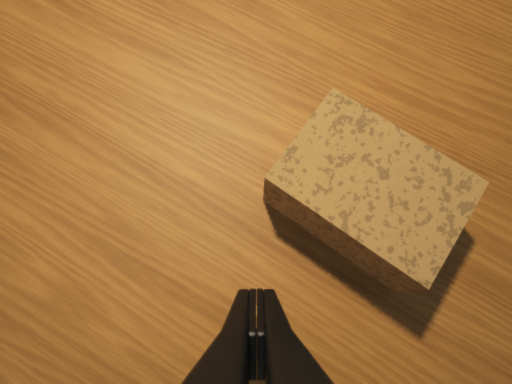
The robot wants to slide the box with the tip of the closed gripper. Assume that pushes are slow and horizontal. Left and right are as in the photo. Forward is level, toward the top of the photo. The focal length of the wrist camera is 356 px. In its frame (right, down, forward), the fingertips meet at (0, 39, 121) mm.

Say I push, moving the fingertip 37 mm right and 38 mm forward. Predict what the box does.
It slides along with almost no turn.

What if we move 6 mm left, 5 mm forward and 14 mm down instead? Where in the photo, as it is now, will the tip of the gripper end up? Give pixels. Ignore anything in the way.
(240, 294)

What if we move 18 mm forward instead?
(256, 255)

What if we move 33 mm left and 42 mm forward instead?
(168, 189)
